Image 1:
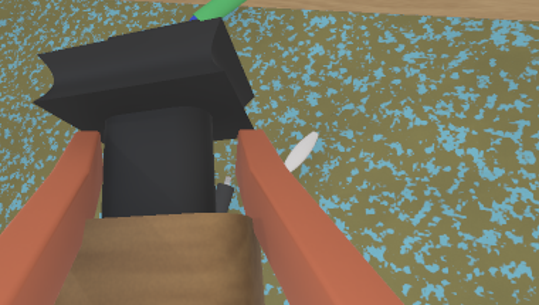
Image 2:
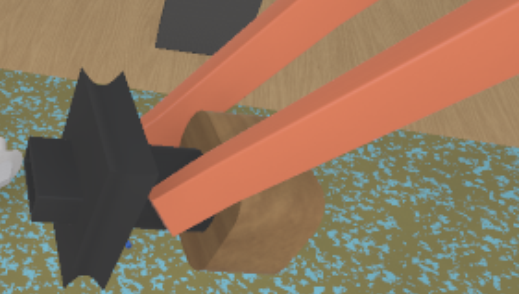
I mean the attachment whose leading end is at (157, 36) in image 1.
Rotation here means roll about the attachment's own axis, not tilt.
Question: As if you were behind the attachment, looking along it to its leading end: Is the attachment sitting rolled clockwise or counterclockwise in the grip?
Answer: counterclockwise

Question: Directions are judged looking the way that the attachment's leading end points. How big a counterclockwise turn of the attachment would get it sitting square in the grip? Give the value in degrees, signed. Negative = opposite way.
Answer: -19
